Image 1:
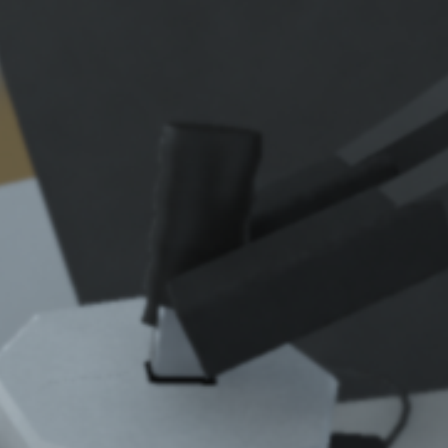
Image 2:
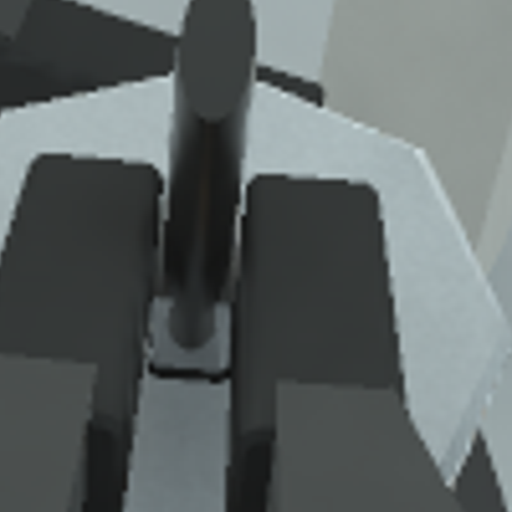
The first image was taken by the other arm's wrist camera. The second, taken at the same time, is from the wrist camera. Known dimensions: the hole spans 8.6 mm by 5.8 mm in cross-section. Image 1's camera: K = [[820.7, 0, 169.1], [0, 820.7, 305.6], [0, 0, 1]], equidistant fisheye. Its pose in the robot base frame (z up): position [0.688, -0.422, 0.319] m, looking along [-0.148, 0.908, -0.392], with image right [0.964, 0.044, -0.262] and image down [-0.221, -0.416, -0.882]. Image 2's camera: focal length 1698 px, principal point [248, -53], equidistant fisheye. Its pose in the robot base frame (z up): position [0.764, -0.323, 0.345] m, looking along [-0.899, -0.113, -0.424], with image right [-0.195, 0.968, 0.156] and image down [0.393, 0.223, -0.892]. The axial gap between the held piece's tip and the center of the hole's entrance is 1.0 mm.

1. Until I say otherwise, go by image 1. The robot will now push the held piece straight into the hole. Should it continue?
Yes. It's lined up and straight, so push it straight in.
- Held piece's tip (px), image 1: [182, 366]
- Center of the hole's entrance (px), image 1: [180, 372]
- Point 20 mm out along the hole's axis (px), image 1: [201, 218]
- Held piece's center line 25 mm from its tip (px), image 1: [209, 166]
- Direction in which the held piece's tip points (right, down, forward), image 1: [-0.11, 0.90, 0.42]
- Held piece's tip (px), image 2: [191, 320]
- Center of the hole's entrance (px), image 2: [192, 326]
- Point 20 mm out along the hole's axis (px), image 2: [208, 155]
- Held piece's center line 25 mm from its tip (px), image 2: [212, 93]
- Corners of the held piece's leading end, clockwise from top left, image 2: [158, 267], [233, 274], [225, 374], [148, 367]
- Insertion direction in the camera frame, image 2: [-0.07, 0.69, 0.72]
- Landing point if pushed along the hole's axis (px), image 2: [190, 328]
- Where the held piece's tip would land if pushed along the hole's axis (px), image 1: [181, 373]
